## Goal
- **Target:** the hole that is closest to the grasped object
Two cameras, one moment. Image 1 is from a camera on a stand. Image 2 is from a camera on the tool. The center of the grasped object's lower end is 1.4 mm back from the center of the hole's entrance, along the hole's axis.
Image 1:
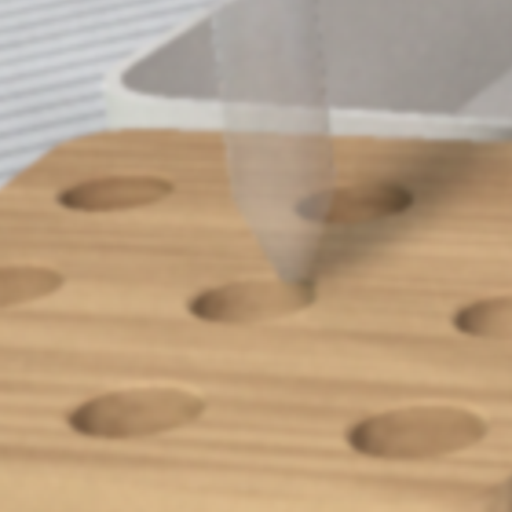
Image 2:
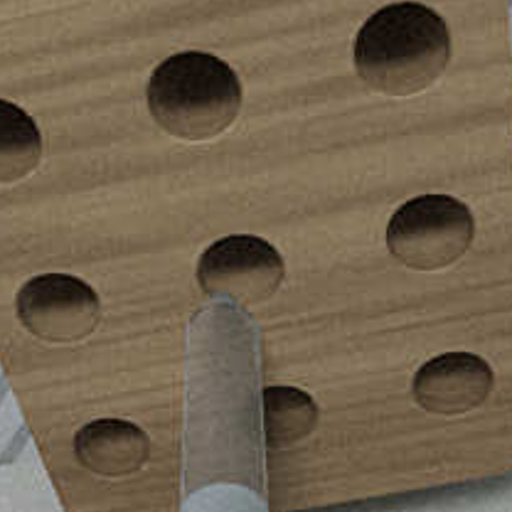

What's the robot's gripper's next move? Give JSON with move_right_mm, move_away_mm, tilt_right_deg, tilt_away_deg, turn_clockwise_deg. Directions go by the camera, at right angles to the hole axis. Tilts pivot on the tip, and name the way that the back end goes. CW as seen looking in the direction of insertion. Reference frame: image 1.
{"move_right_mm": -4.9, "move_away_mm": -1.1, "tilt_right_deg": 0, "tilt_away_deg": 0, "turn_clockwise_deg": 0}
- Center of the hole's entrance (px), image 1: (252, 297)
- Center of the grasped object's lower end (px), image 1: (293, 278)
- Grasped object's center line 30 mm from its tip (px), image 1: (266, 27)
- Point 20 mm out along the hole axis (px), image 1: (234, 132)
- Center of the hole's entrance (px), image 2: (240, 273)
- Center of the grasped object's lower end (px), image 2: (222, 297)
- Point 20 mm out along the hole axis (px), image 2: (242, 340)
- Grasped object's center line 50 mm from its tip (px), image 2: (224, 494)
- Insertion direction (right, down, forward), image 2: [-0.01, -0.60, 0.80]
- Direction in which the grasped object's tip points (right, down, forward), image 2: [-0.01, -0.60, 0.80]
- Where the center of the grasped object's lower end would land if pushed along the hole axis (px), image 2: (222, 292)
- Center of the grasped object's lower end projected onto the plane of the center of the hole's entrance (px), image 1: (294, 289)
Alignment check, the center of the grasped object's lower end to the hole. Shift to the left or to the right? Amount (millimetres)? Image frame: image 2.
Right, 3.2 mm
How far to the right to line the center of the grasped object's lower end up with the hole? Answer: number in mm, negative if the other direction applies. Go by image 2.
3.2
